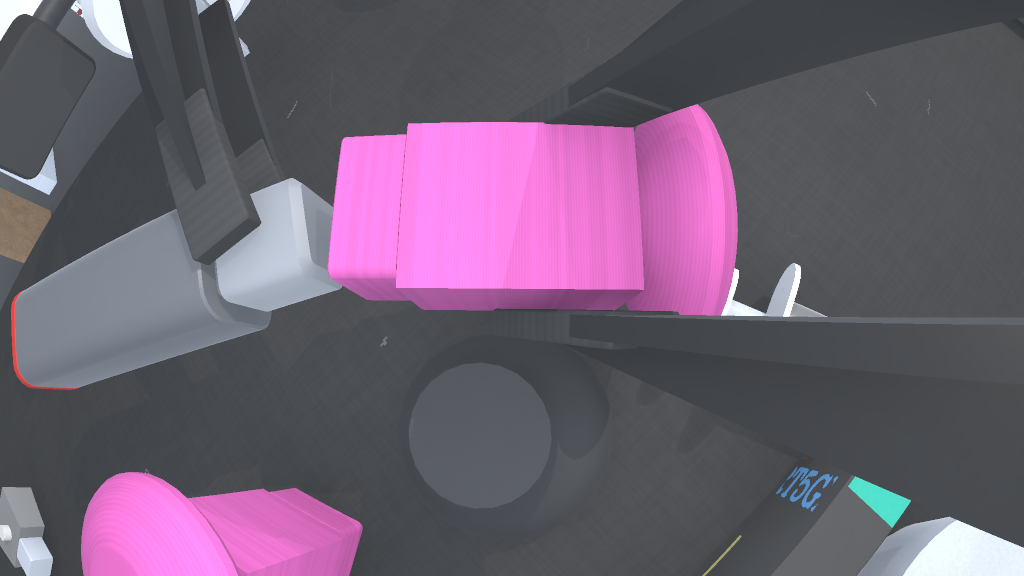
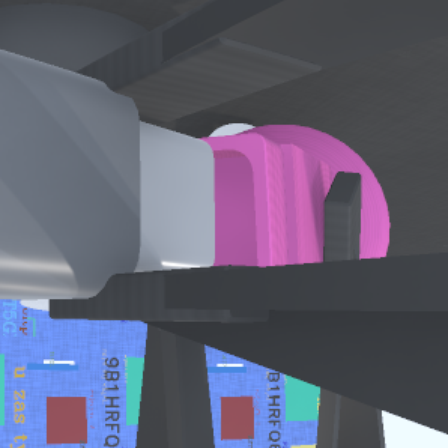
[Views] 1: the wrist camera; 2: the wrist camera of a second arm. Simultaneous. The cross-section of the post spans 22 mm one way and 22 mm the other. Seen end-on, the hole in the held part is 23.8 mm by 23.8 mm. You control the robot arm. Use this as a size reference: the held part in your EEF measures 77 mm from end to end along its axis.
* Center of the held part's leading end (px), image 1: [355, 224]
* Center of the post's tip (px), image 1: [324, 232]
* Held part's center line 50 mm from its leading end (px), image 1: [591, 224]
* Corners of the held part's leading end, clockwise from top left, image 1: [342, 133], [377, 186], [368, 301], [326, 276]
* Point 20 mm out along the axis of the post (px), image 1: [408, 205]
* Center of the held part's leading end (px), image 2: [189, 220]
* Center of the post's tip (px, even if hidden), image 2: [166, 213]
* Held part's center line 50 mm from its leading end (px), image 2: [262, 226]
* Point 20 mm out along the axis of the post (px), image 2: [231, 224]
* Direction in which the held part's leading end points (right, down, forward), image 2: [-0.47, 0.07, -0.88]
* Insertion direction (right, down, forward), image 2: [-0.69, -0.02, -0.72]
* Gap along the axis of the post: 7.7 mm
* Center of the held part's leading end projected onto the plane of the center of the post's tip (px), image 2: [162, 216]
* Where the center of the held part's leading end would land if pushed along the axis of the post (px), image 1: [323, 235]
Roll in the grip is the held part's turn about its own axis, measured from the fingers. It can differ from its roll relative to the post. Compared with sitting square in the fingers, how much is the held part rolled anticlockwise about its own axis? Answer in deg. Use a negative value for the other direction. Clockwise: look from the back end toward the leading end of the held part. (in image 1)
-9
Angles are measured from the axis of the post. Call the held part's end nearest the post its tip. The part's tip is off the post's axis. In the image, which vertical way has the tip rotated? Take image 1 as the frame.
Up
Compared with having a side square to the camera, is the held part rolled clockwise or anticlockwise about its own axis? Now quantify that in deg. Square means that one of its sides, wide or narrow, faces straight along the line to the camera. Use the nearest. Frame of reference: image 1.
Clockwise, 18°
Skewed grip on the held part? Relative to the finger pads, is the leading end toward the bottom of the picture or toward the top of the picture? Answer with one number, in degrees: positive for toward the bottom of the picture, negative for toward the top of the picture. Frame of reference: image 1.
0
